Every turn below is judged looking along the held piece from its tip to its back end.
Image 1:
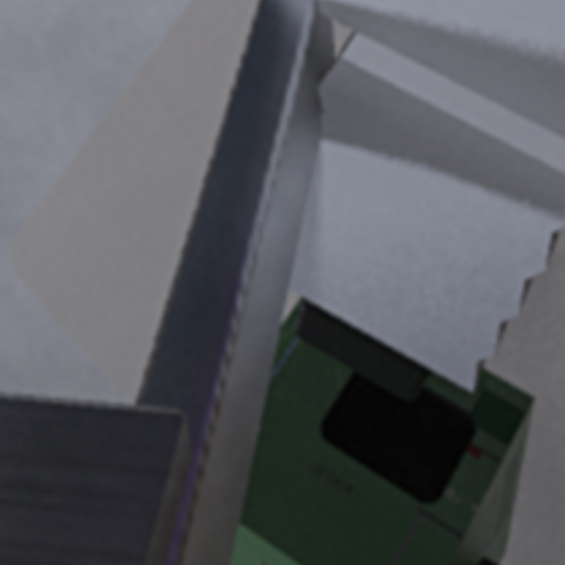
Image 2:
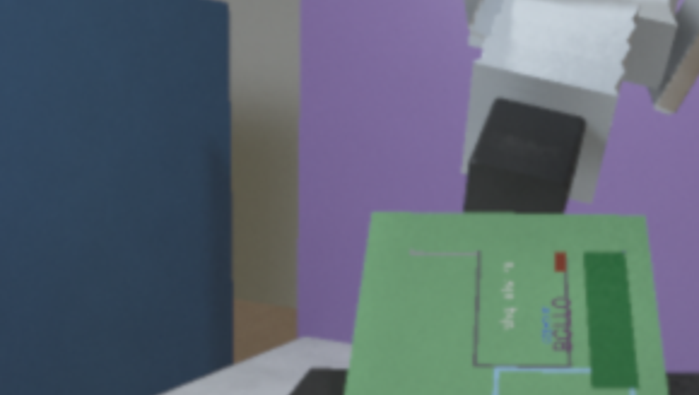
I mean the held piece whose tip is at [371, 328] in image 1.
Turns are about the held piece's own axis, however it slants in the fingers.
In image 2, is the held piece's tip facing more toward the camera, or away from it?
toward
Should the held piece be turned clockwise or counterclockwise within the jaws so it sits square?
clockwise
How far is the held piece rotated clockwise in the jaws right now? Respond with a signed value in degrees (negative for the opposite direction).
-18
